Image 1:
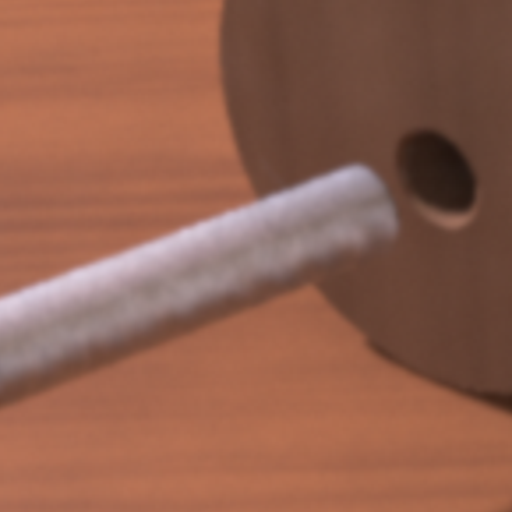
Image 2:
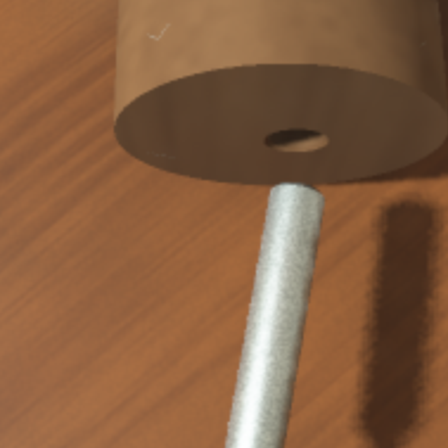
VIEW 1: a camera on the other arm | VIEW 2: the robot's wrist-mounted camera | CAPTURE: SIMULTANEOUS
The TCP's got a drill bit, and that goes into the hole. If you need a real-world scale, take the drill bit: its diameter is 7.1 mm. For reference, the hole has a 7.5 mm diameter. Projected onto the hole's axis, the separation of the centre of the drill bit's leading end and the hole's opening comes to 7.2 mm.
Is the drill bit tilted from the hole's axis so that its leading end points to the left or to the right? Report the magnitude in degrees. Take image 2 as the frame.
right, 10 degrees

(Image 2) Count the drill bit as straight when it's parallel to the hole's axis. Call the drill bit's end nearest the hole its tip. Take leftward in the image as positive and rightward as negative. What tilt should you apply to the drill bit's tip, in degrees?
10°
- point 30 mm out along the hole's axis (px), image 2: (300, 367)
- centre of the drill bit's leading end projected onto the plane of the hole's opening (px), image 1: (436, 170)
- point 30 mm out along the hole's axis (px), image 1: (162, 349)
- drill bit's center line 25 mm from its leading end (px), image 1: (99, 316)

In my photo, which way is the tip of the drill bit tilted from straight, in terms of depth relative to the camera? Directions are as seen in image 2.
Away from the camera
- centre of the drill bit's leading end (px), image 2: (298, 190)
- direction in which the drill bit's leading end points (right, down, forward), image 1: [0.80, -0.34, 0.49]
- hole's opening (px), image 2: (296, 140)
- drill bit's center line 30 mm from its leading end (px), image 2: (259, 419)
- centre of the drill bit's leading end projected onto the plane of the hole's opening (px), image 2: (297, 139)

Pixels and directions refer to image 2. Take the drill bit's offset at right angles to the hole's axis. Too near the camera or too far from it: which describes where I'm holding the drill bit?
Too near the camera.

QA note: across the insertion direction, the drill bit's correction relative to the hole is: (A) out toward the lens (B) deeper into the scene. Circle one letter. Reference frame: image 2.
B
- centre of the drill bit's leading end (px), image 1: (375, 208)
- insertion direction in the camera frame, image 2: [0.00, -1.00, 0.04]
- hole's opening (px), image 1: (436, 178)

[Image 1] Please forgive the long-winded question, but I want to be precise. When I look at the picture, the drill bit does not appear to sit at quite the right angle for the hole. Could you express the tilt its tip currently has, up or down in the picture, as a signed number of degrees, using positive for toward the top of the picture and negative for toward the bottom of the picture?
-9°

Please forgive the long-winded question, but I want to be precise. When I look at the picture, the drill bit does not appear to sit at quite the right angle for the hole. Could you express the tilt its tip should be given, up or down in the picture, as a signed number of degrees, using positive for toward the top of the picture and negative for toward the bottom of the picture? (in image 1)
+9°
